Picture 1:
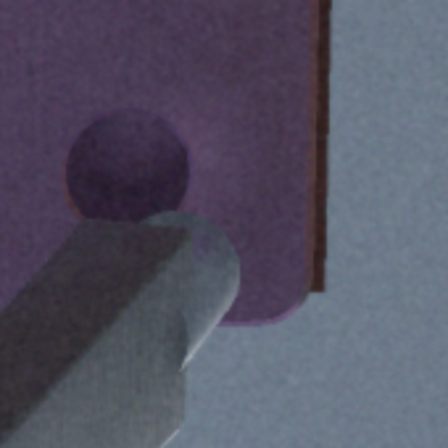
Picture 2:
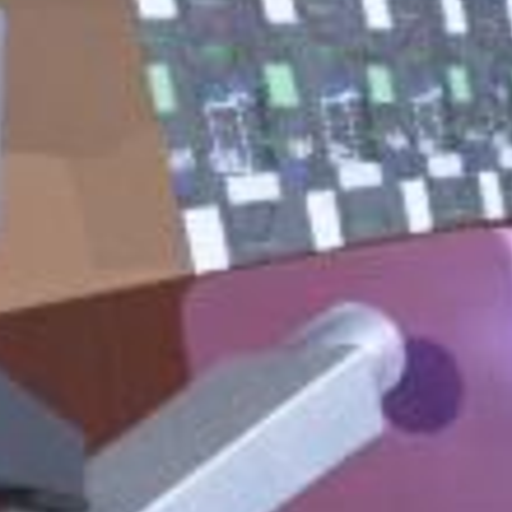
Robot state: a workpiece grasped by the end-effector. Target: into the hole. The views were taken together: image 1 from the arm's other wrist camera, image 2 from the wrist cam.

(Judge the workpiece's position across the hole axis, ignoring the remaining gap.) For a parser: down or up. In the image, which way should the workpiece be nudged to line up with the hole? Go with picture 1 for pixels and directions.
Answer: up

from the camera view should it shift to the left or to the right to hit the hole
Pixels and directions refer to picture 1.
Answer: to the left

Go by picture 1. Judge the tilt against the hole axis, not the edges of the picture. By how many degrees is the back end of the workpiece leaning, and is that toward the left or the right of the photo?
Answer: 15°, toward the left.

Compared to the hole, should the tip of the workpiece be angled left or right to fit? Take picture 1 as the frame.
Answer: Left.

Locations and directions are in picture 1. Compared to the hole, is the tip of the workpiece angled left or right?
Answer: Right.
